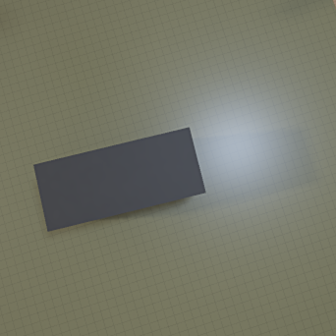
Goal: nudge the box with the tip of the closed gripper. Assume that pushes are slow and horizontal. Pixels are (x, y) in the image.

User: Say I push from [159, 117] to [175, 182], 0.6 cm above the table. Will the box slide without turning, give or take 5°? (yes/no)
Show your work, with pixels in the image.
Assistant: In the image, it goes mostly down.
The center of mass is at [125, 179]. Projected to the push's height, it's at [129, 180].
The push's line passes right of the center of mass.
Pushing down, right of the center of mass, turns it clockwise.
Answer: no
